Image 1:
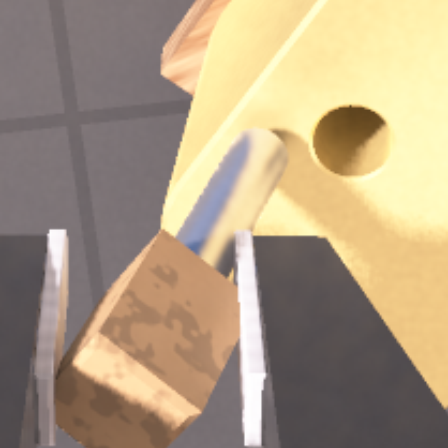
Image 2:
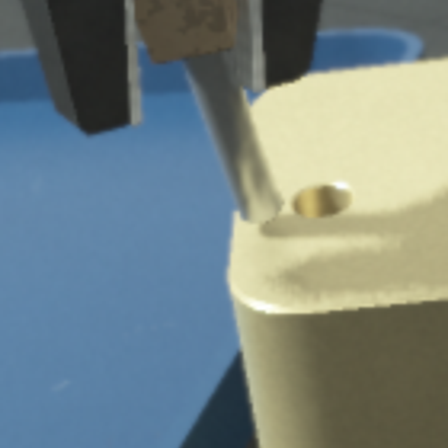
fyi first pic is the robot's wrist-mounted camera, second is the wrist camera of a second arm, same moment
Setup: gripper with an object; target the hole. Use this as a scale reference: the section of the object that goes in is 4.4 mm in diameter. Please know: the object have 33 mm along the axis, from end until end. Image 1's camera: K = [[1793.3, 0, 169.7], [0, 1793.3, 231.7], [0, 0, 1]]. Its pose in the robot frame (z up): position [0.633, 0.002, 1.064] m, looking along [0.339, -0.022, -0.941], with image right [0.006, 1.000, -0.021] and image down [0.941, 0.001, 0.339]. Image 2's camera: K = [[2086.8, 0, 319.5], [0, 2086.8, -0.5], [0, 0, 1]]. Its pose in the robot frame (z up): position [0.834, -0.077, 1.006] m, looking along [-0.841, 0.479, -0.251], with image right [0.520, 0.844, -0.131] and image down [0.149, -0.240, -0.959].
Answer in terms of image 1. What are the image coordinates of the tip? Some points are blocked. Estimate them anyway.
(261, 151)
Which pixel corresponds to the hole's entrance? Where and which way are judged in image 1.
(352, 143)
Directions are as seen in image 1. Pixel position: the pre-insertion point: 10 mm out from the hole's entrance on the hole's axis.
(347, 207)
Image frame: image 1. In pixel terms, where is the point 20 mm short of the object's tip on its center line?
(180, 293)
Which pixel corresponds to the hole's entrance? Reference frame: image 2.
(322, 199)
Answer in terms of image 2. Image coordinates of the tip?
(263, 213)
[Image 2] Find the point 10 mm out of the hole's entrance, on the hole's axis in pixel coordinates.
(308, 106)
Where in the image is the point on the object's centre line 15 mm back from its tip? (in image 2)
(216, 84)
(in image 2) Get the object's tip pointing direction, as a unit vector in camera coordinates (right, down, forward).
[0.27, 0.81, 0.52]
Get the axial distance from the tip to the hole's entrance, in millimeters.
1.5
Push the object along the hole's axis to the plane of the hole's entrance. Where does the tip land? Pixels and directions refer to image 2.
(265, 226)
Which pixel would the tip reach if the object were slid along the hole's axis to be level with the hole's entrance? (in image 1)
(263, 142)
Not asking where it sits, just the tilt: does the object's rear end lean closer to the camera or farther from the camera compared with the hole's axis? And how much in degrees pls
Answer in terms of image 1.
3° farther
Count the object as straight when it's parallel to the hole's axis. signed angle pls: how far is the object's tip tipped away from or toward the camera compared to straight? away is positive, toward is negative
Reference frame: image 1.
-3°
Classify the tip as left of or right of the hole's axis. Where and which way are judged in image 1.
left
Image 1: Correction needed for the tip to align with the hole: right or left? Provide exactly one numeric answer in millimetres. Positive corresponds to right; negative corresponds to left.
6.4
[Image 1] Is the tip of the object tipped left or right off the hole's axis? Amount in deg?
10° right
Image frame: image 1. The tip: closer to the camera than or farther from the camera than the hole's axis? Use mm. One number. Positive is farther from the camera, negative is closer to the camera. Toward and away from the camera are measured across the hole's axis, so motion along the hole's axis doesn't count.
0.8
